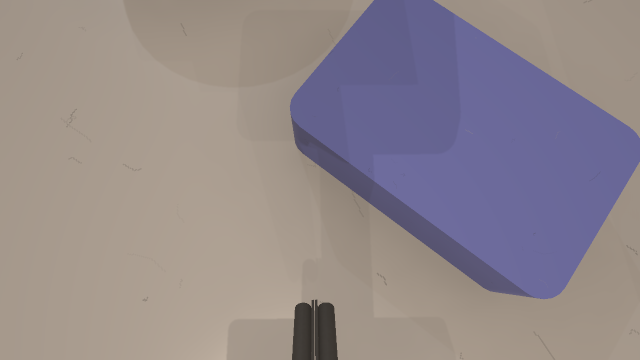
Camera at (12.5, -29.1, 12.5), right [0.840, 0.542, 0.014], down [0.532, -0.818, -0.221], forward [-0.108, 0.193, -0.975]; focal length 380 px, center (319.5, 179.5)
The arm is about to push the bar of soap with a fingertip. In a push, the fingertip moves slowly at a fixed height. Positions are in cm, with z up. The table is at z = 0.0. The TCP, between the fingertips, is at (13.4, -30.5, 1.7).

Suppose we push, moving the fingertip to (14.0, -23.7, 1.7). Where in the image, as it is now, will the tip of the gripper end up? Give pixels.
(453, 137)

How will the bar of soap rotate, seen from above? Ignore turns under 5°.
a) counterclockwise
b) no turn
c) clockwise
b
